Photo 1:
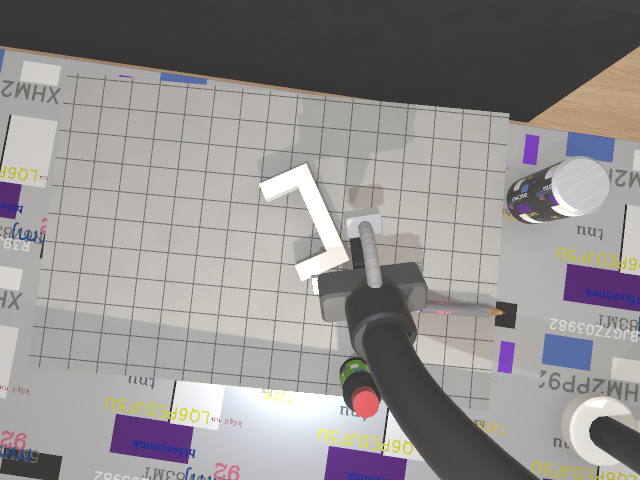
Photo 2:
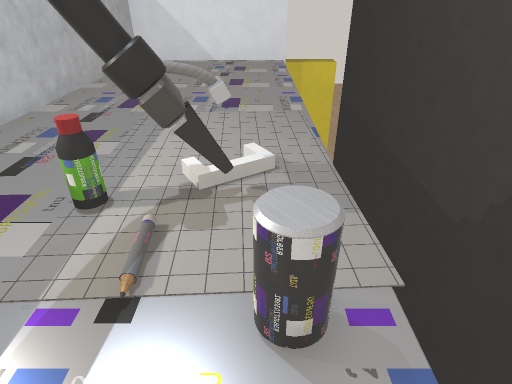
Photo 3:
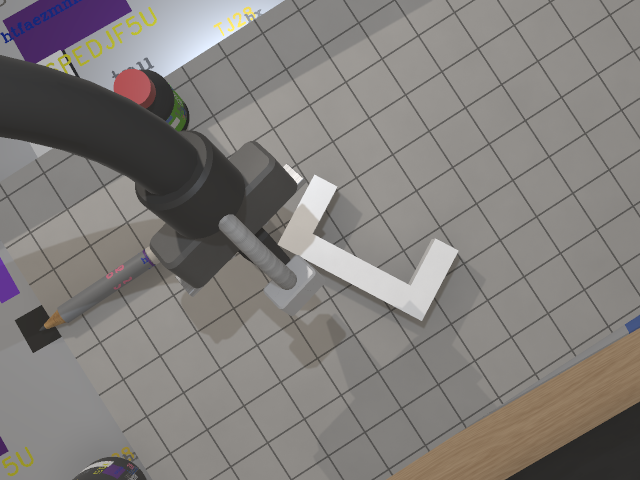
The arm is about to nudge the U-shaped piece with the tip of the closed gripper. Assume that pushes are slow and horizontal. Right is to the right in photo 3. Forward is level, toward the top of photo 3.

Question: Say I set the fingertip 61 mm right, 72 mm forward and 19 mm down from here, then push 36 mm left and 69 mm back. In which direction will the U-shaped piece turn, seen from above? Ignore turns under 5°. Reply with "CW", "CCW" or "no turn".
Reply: CCW
